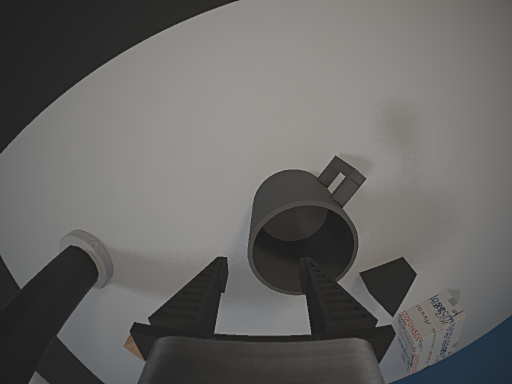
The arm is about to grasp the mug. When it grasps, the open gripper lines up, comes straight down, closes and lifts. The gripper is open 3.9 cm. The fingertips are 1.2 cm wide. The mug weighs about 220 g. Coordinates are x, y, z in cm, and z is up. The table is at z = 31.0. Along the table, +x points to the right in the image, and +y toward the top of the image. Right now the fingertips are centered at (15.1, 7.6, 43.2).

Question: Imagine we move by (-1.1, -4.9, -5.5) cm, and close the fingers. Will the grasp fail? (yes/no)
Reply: yes

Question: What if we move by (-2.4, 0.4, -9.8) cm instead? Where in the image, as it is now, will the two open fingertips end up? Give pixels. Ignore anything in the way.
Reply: (216, 197) and (258, 197)

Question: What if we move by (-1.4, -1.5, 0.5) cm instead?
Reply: (204, 289) and (273, 292)

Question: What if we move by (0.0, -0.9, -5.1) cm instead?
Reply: (237, 235) and (289, 235)

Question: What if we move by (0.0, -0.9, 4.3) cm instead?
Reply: (217, 336) and (308, 337)

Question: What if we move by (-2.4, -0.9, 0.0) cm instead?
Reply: (188, 275) and (255, 279)

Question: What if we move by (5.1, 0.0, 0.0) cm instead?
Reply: (321, 265) and (383, 261)

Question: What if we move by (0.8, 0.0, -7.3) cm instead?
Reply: (250, 212) and (297, 213)

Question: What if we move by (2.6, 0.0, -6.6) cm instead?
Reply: (272, 216) and (321, 216)
